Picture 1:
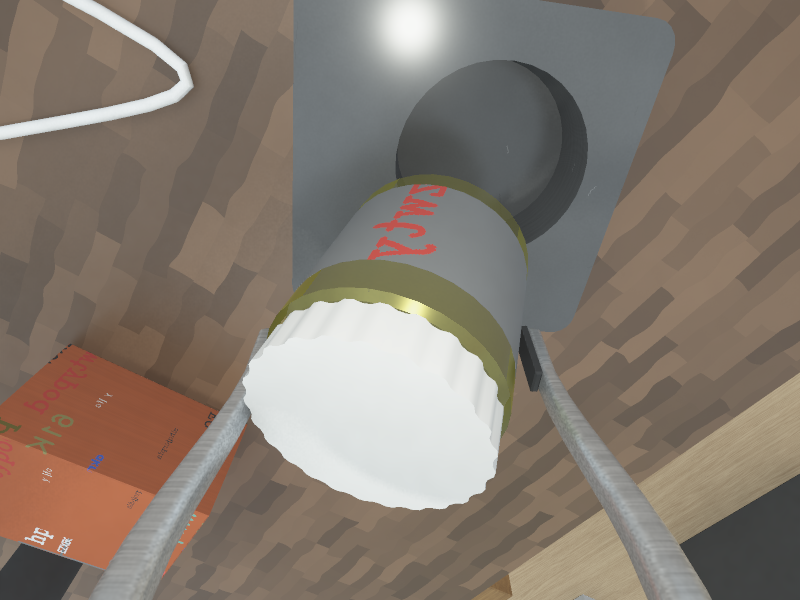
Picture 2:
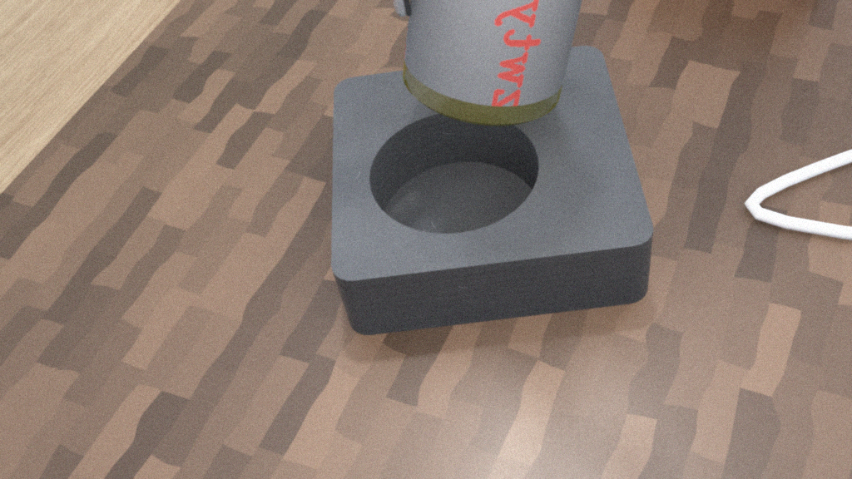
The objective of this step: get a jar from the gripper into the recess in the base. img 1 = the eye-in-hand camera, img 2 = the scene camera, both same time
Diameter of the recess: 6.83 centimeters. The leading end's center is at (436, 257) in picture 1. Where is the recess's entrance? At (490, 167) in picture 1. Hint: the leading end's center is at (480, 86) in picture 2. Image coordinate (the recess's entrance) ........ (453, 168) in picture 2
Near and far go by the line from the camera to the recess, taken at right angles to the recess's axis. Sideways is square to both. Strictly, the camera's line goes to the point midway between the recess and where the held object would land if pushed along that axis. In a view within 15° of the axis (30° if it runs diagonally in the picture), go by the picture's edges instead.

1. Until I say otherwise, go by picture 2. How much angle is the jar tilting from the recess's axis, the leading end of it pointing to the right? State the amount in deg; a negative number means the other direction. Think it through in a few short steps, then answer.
Leading end at (480, 86)
30 mm back along its center line: (492, 18)
If it were straight, that would be at (474, 26)
The difference has a component of 18.8 px to the right
At about 2.58 px/mm, that's 18.8 / 2.58 = 7.3 mm
Its back end leans asin(7.3 / 30) = 14° that way, so its leading end points to the left
Answer: -14
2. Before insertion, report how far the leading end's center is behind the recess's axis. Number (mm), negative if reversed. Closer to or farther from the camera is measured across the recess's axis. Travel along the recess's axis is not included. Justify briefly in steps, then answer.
Picture 2: leading end at (480, 86), recess at (453, 168)
Picture 1: leading end at (436, 257), recess at (490, 167)
Let g be the gap along the axis, d the offset away from picture 2's camera, and s the offset to the right in picture 2
s ≈ 15.2 mm
In picture 2 it looks 31.9 mm out along the axis: 0.71 g + 0.71 d - 0.02 s = 31.9
In picture 1 it looks -32.7 mm across the axis (right is positive): -0.7 d - 0.71 s = -32.7
Solving: g = 14.1 mm, d = 31.3 mm
Answer: 31.3
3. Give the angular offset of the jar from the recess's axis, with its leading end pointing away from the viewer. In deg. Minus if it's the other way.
-10
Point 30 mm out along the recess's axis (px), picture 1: (506, 191)
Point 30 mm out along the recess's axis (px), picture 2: (445, 113)
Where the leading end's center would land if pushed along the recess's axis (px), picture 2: (483, 112)
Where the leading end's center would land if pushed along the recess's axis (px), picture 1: (434, 242)
